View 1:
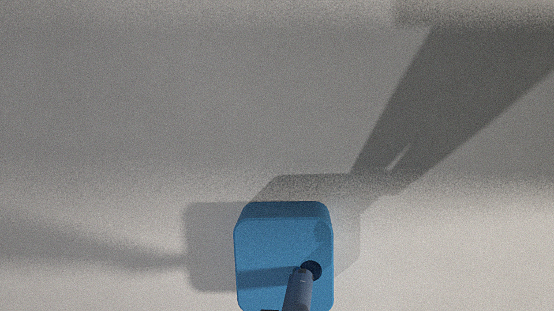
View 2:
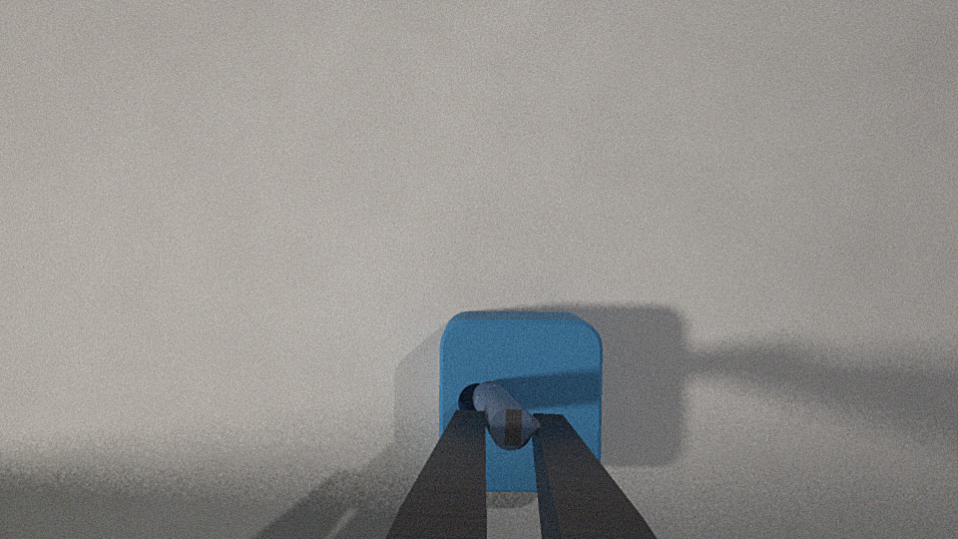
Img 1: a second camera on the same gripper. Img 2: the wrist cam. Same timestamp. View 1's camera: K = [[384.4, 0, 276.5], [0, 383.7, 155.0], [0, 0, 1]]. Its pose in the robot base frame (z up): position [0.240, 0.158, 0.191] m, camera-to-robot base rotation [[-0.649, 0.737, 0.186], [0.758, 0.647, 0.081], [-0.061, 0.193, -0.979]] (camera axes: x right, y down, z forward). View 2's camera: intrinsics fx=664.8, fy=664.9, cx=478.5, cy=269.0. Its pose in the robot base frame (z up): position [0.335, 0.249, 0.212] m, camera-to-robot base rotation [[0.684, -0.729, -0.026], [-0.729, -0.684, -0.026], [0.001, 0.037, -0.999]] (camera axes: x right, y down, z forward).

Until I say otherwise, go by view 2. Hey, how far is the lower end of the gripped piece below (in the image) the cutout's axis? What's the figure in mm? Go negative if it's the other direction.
-1.8
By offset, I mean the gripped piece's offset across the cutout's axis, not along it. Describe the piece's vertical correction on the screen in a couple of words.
Move it down
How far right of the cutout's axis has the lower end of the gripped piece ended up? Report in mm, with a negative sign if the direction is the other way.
+3.5
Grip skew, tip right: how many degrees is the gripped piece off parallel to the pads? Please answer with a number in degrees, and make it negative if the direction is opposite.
-5
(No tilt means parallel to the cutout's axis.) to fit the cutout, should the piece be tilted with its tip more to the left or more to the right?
right
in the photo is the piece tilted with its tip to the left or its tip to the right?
left
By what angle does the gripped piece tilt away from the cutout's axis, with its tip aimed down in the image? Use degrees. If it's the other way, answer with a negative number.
+4
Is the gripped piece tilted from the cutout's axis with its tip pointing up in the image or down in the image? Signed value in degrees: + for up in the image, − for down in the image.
-4
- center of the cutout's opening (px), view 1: x=310, y=271
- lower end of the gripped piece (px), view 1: x=303, y=277
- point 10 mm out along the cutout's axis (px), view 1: x=311, y=282
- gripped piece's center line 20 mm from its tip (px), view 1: x=298, y=305
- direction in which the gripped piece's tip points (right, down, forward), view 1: [0.16, -0.26, 0.95]
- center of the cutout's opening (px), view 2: x=477, y=402
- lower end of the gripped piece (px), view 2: x=489, y=398
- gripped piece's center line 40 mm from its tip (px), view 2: x=510, y=427
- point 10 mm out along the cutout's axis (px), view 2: x=477, y=411
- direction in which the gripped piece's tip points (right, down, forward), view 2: [-0.10, 0.03, 0.99]
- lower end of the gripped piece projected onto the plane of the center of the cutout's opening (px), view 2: x=489, y=395
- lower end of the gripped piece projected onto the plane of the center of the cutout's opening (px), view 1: x=303, y=274
